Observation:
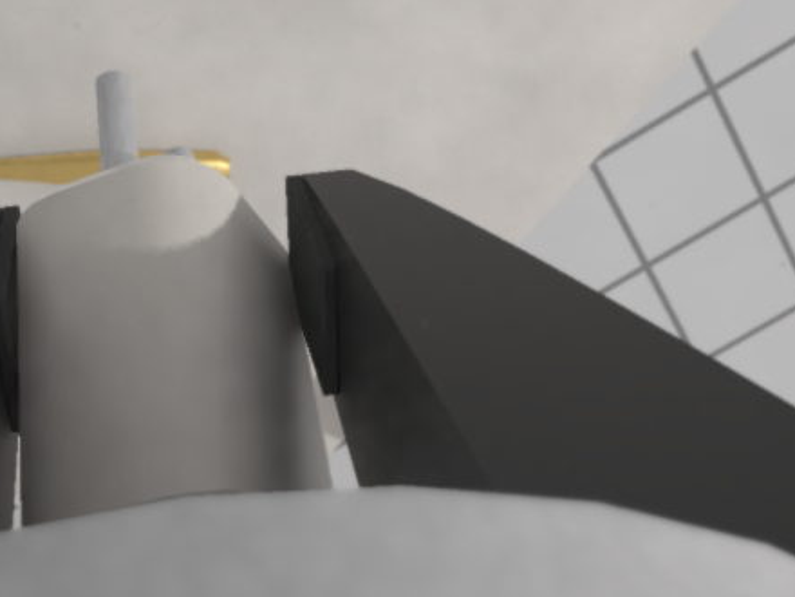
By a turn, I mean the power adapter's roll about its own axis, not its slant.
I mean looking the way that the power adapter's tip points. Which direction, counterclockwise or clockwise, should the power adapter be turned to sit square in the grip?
clockwise

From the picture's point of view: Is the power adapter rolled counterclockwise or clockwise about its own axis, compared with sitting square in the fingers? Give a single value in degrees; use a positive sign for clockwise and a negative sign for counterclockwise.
-23

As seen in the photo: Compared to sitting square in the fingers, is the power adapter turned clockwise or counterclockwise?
counterclockwise
